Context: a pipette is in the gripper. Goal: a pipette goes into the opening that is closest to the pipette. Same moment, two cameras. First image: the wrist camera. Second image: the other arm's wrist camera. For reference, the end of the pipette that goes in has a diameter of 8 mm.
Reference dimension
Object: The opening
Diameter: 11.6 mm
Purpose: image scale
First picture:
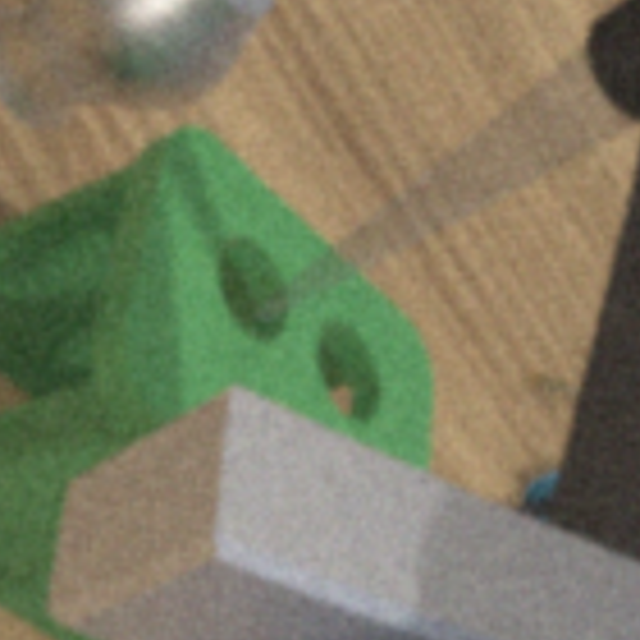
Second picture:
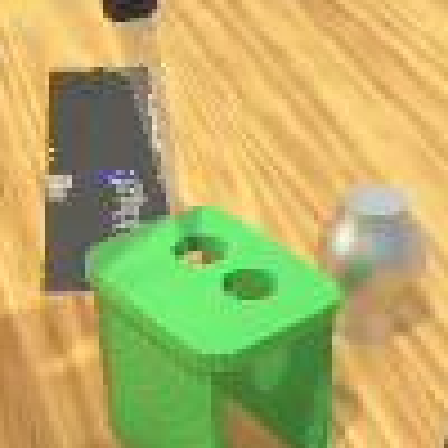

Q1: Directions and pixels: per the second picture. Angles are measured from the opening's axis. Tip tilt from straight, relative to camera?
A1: 10° toward the camera.

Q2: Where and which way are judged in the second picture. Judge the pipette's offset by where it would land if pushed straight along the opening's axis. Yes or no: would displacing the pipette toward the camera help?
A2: No

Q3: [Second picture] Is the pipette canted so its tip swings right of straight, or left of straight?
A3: Right

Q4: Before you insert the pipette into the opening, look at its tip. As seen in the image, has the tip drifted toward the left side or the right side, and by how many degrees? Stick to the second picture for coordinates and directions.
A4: The right side, 9 degrees
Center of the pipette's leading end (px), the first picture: [262, 313]
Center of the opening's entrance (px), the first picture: [253, 288]
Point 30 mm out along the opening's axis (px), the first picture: [501, 188]
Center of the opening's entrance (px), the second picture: [200, 249]
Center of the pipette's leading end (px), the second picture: [185, 249]
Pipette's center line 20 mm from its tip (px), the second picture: [165, 158]
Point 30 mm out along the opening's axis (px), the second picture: [194, 119]
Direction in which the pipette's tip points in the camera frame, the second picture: [0.15, 0.88, 0.46]
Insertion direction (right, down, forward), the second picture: [-0.02, 0.81, 0.59]
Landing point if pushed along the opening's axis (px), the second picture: [186, 255]
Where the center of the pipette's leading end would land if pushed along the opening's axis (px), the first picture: [249, 318]
